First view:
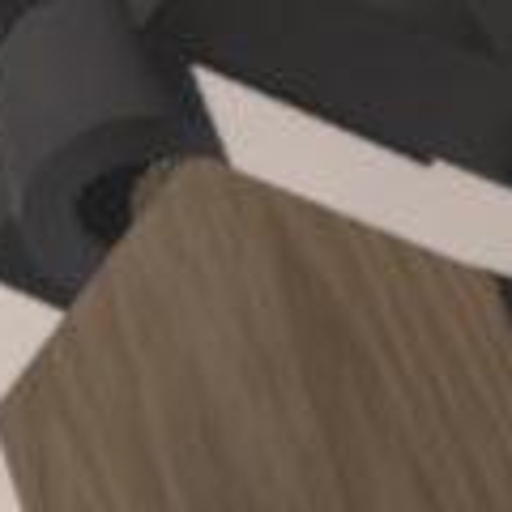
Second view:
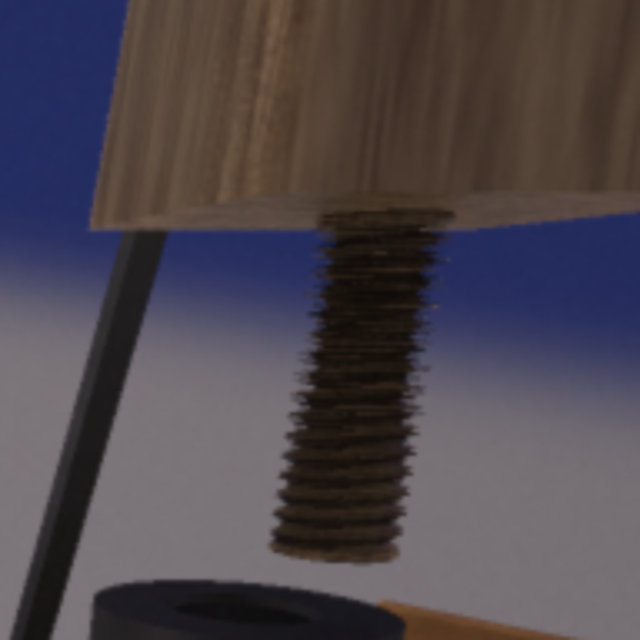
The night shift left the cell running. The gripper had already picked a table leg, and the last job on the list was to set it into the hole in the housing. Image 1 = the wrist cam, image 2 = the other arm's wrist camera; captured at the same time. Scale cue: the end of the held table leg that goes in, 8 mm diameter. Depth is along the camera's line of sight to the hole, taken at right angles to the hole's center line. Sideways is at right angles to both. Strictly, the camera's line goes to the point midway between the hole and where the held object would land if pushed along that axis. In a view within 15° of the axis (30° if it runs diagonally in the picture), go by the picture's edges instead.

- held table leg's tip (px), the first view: (176, 194)
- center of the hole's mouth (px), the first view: (126, 208)
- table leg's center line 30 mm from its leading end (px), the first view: (260, 433)
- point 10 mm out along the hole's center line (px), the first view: (147, 277)
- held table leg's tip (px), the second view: (331, 553)
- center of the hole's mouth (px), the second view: (242, 608)
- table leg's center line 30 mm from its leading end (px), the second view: (409, 58)
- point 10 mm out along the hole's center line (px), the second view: (263, 460)
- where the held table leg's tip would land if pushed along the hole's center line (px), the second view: (322, 610)
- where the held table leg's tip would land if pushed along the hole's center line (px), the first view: (167, 168)
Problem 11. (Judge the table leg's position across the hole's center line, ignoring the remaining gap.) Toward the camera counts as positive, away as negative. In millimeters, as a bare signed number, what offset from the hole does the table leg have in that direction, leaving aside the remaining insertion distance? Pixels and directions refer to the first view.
2.6
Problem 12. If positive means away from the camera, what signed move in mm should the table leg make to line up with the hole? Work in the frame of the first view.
+2.6 mm
